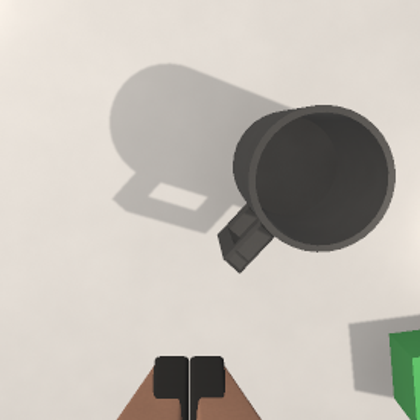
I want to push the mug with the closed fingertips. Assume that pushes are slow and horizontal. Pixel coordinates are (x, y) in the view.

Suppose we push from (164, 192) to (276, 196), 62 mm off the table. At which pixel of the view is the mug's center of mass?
(292, 178)

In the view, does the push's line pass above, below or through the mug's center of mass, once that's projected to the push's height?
Below it

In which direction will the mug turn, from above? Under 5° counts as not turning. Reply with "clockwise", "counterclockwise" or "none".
counterclockwise
